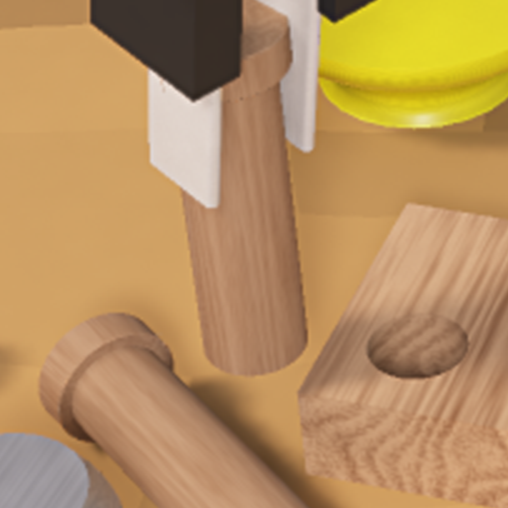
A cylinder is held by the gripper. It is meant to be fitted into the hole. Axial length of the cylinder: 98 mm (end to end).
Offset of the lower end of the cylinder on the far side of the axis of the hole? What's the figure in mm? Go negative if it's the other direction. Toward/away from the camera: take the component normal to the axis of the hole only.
-1.4
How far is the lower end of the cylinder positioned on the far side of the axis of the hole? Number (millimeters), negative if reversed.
-1.4
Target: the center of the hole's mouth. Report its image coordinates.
(417, 345)
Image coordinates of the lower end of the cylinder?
(256, 342)
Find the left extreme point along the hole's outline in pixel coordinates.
(366, 351)
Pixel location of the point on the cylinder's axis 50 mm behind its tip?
(236, 187)
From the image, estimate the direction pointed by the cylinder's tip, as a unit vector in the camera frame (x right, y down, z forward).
[-0.03, 0.81, 0.59]
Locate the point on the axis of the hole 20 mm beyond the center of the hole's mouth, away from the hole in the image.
(413, 286)
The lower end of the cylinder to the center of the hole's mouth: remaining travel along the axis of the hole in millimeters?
8.6 mm
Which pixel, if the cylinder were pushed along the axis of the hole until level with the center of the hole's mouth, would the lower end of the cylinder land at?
(259, 367)
